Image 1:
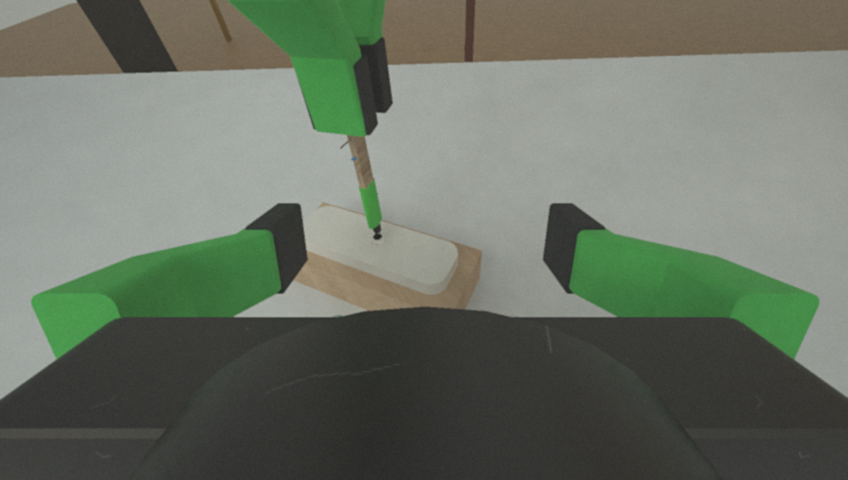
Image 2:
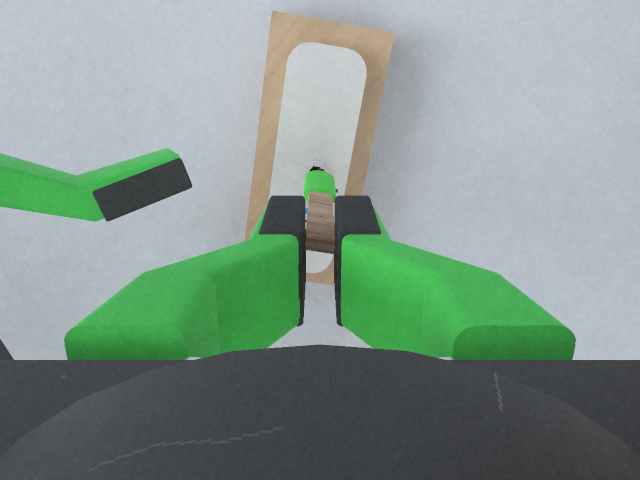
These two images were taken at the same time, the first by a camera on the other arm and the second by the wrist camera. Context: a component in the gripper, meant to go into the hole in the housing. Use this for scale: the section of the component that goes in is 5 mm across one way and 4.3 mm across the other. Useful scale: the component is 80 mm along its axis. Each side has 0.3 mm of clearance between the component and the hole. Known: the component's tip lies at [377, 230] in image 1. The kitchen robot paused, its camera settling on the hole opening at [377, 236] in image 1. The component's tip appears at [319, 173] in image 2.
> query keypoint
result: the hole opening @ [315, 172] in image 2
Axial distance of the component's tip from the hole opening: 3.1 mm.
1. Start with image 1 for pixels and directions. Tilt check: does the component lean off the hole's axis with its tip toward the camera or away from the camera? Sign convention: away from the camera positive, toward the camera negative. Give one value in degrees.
0
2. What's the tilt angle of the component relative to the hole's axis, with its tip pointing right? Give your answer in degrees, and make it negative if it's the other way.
0
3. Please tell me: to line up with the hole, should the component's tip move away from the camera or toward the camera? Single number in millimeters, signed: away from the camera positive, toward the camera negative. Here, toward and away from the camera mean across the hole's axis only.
-1.7
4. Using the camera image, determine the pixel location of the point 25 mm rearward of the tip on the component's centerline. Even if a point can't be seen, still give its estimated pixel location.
[369, 197]
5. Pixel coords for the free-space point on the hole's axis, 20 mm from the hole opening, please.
[371, 210]
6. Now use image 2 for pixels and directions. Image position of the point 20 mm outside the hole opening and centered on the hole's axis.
[315, 185]
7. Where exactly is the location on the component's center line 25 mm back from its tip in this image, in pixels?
[319, 190]
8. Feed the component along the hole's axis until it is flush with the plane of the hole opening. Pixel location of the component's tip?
[319, 171]
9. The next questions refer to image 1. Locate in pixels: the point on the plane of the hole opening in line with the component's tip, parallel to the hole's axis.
[378, 234]
